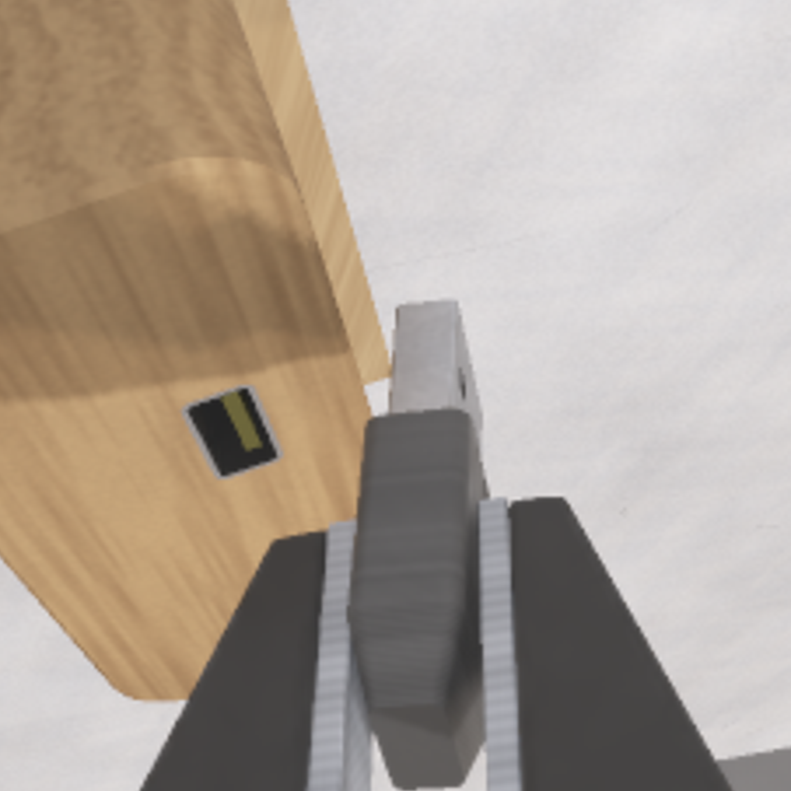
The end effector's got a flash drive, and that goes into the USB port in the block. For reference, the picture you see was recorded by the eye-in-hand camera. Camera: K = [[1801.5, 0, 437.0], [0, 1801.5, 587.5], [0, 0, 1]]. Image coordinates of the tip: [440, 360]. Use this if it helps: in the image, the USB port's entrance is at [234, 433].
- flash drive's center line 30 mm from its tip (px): [421, 682]
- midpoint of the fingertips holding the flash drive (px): [427, 551]

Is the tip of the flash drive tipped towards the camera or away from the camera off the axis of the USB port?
away

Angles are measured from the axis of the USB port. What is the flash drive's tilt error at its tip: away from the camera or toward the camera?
The tip is off by 19° away from the camera.

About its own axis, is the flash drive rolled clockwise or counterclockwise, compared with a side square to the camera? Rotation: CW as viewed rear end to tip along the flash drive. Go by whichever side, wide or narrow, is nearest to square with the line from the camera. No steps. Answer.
counterclockwise

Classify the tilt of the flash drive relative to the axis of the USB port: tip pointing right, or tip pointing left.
right

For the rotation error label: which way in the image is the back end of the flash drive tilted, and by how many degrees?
Left, 18°

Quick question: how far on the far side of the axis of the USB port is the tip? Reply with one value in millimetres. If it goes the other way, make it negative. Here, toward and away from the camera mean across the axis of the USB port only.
-11.5

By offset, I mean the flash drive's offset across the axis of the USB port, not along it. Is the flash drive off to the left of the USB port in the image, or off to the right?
It's off to the right.

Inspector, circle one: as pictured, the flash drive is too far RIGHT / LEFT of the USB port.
Right
